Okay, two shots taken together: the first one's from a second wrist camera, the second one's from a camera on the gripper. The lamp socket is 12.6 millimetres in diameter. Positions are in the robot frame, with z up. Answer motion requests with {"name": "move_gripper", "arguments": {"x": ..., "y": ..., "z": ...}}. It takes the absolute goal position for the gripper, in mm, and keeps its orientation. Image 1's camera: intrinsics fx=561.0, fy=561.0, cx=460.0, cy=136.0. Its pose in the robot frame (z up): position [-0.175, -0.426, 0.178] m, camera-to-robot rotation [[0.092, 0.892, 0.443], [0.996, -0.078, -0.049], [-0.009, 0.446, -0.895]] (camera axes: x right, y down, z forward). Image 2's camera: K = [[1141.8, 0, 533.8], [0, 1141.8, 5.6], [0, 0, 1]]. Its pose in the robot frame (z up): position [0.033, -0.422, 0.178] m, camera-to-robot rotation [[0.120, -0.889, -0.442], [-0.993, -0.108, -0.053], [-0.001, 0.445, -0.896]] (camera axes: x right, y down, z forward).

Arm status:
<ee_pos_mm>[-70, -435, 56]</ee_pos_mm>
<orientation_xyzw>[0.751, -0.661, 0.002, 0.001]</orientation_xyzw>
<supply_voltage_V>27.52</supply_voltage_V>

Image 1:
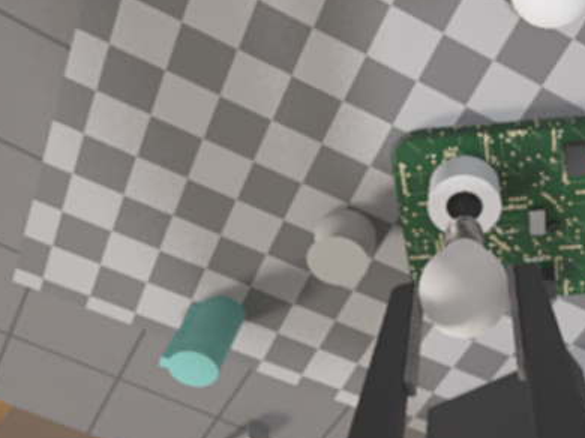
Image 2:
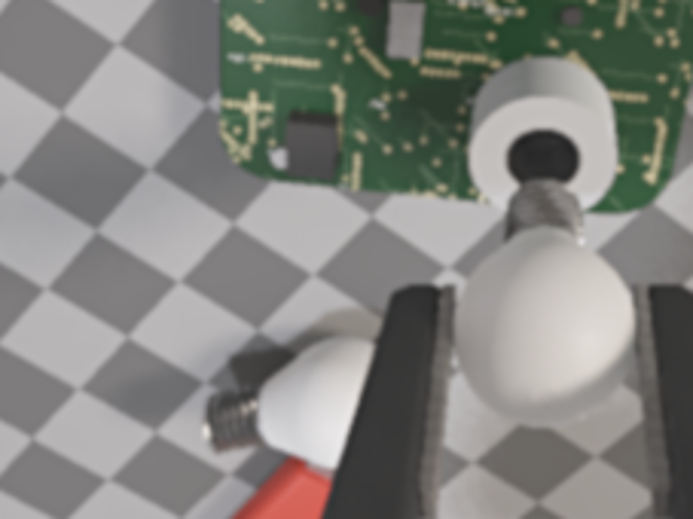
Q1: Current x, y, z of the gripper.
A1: [-70, -435, 56]
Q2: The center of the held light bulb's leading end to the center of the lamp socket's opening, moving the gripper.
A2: {"name": "move_gripper", "arguments": {"x": -70, "y": -435, "z": 43}}
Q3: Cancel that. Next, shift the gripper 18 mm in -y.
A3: {"name": "move_gripper", "arguments": {"x": -70, "y": -453, "z": 56}}
